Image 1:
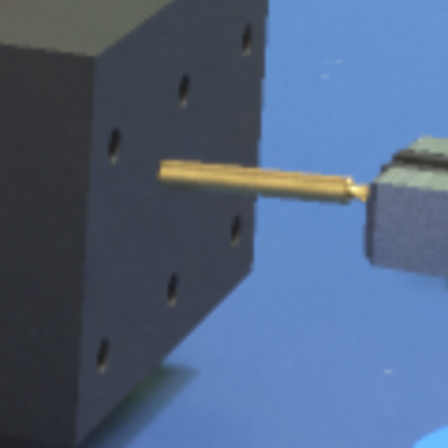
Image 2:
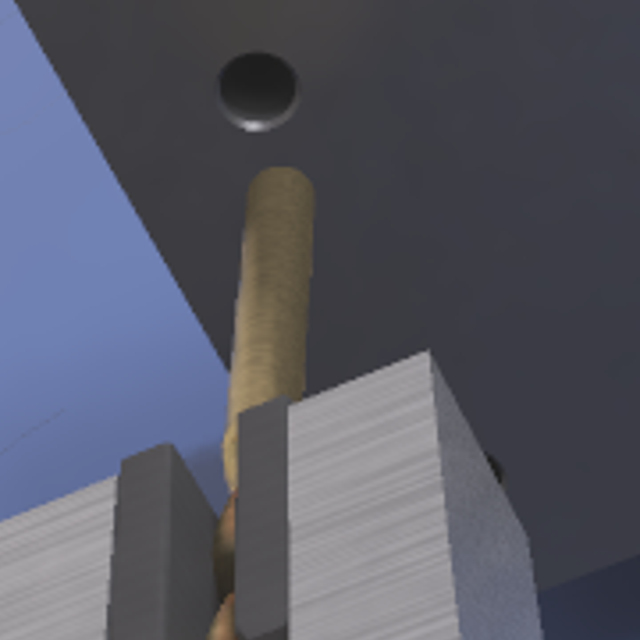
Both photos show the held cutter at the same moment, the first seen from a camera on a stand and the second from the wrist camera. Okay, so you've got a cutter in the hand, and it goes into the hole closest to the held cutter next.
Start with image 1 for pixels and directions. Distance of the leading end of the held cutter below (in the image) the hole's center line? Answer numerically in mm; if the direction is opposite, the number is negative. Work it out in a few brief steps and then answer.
Leading end at (161, 173), hole at (114, 145)
Gap along the axis ≈ 6.1 mm
Pushed straight in, it lands at (113, 166)
Its miss has a component of 21.3 px down in the image
Scale that way ≈ 8.31 px/mm
Offset = 21.3 / 8.31 = 2.6 mm
Answer: 2.6
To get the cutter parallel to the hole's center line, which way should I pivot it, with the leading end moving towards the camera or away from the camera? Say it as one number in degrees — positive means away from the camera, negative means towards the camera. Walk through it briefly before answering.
Leading end at (161, 173)
20 mm back along its center line: (319, 188)
If it were straight, that would be at (320, 195)
The difference has a component of 1.6 px towards the camera
At about 2.11 px/mm, that's 1.6 / 2.11 = 0.8 mm
Its rear end leans asin(0.8 / 20) = 2° that way, so its leading end points away from the camera
Answer: -2
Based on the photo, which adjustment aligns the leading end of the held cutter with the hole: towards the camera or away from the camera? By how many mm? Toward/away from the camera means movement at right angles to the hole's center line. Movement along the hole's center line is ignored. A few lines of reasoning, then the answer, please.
Image 1: leading end at (161, 173), hole at (114, 145)
Image 2: leading end at (281, 193), hole at (257, 91)
Let g be the gap along the axis, d the offset away from image 1's camera, and s the offset downward in image 1
s ≈ 2.6 mm
In image 1 it looks 6.1 mm out along the axis: 0.95 g + 0.3 d = 6.1
In image 2 it looks 1.2 mm across the axis (right is positive): 0.99 d + 0.13 s = 1.2
Solving: g = 6.1 mm, d = 0.9 mm
Answer: towards, 0.9 mm
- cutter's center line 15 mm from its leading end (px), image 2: (269, 345)
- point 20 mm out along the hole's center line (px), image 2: (257, 298)
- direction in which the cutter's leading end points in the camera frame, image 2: [0.04, -0.58, 0.82]
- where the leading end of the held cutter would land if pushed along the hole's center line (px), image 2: (280, 134)
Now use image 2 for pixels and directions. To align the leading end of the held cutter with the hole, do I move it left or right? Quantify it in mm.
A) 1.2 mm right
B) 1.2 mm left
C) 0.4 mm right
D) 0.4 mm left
B
